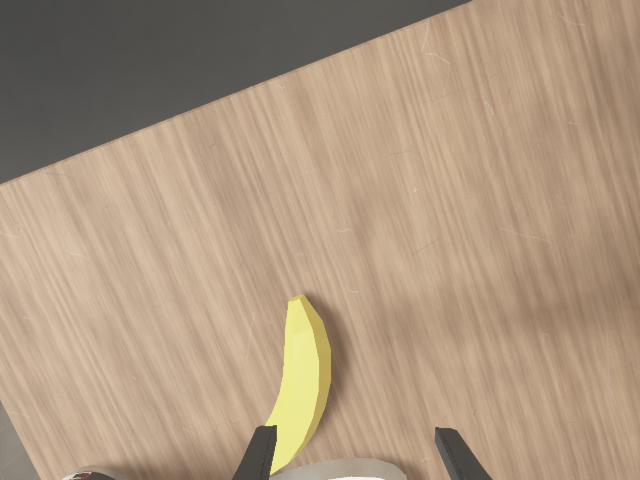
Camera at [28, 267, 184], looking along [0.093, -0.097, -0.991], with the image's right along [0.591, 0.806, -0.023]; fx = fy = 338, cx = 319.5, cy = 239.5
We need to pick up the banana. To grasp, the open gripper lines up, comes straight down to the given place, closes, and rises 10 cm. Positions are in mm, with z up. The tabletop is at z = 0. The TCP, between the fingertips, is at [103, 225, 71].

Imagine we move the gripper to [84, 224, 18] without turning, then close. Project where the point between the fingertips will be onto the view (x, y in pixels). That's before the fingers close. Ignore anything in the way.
[325, 334]

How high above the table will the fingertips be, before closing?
18 mm

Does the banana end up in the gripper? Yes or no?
No
